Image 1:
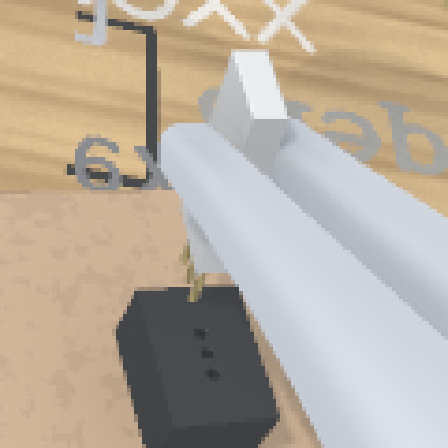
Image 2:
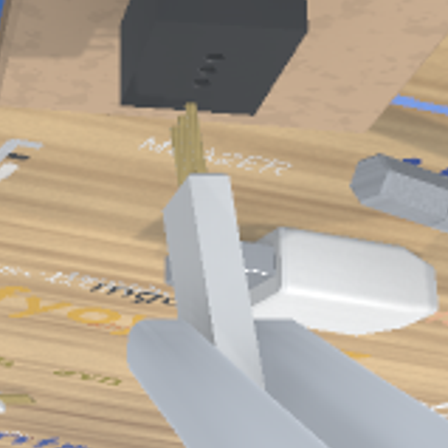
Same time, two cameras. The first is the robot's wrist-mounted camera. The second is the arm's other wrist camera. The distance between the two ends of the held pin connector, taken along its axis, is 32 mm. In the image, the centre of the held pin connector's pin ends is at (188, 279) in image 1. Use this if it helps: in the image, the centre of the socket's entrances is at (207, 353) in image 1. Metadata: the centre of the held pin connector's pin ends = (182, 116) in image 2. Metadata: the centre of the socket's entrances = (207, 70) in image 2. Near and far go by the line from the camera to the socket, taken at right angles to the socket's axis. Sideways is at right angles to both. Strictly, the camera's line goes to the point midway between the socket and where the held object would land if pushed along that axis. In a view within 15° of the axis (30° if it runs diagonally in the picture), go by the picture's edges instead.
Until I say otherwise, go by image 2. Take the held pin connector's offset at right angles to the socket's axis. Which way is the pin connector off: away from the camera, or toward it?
away
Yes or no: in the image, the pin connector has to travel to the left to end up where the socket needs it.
No
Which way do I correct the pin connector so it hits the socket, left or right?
right
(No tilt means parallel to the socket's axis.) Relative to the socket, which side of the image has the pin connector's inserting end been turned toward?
Left
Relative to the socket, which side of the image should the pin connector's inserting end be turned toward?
Right
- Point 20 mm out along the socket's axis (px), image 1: (277, 237)
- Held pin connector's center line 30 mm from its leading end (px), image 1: (256, 97)
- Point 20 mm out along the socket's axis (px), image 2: (215, 293)
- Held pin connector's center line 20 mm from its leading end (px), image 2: (215, 327)
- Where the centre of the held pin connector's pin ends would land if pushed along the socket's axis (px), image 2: (182, 114)
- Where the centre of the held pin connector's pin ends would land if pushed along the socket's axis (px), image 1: (187, 281)
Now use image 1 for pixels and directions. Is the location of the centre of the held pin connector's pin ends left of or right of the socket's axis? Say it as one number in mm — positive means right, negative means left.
-5.9
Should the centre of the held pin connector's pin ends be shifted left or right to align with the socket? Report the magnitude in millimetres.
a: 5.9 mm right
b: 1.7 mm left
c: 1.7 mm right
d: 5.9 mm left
a
